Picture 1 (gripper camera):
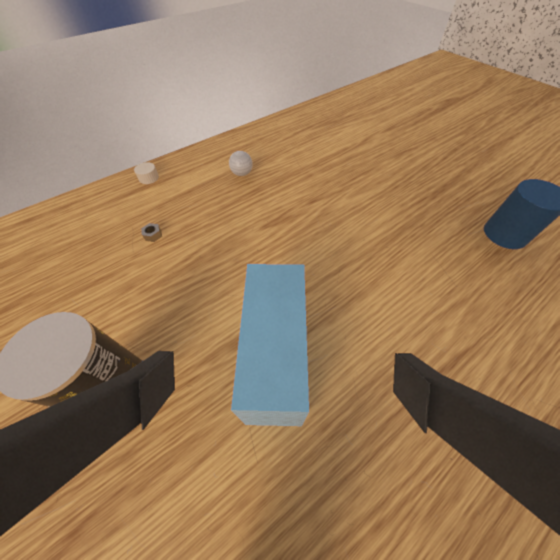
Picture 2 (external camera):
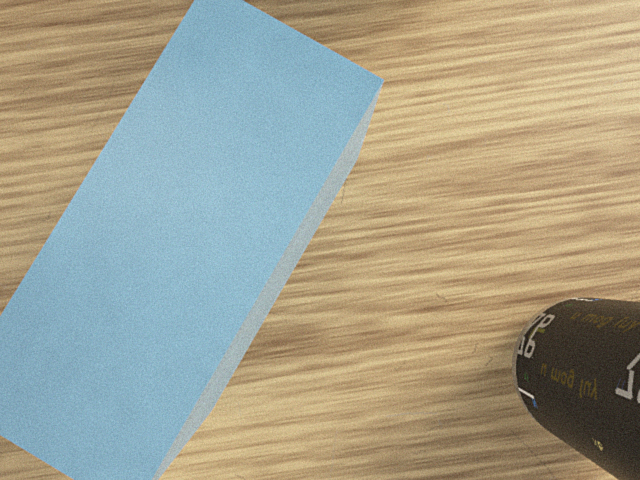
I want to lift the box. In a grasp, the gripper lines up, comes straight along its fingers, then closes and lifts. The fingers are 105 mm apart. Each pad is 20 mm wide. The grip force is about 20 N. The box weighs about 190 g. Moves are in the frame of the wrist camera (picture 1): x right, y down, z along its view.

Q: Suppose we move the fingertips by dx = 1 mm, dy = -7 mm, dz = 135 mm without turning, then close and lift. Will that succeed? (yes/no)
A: yes

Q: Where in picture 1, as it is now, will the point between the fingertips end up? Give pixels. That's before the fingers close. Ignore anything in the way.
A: (282, 317)
